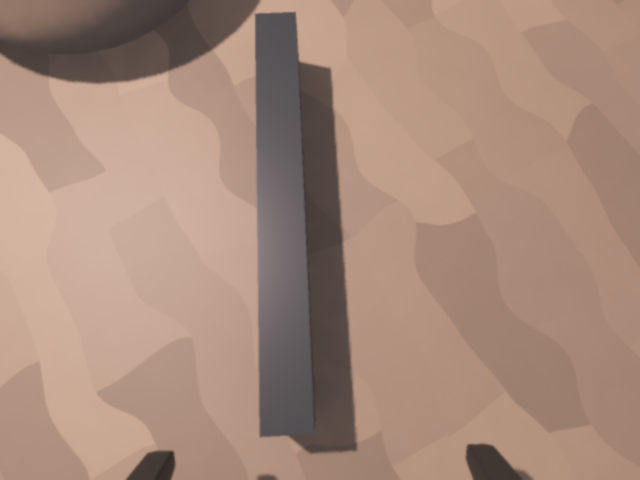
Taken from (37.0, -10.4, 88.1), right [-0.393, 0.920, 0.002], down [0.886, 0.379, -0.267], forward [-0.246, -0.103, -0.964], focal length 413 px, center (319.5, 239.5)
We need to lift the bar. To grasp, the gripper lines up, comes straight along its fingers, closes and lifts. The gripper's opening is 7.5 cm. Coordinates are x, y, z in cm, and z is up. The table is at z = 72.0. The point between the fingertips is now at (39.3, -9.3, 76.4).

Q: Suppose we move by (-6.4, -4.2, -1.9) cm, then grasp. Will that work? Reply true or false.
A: true
